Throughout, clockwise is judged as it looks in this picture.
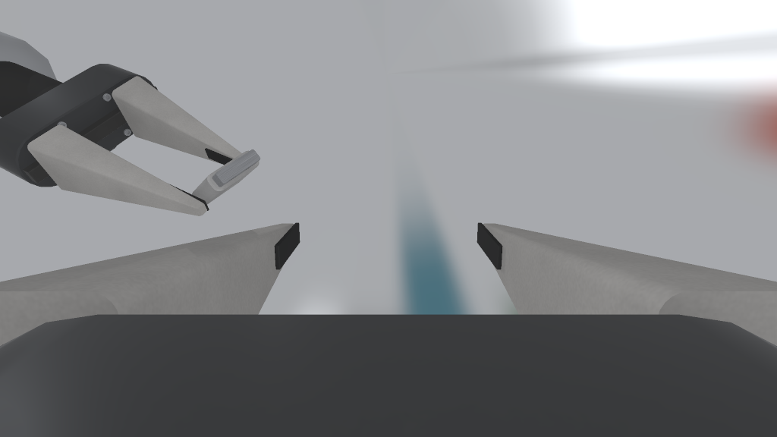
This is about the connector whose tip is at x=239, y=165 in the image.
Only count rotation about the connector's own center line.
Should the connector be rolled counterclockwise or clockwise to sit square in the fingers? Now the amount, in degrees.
8° counterclockwise
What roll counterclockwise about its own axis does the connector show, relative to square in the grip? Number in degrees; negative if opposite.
-8
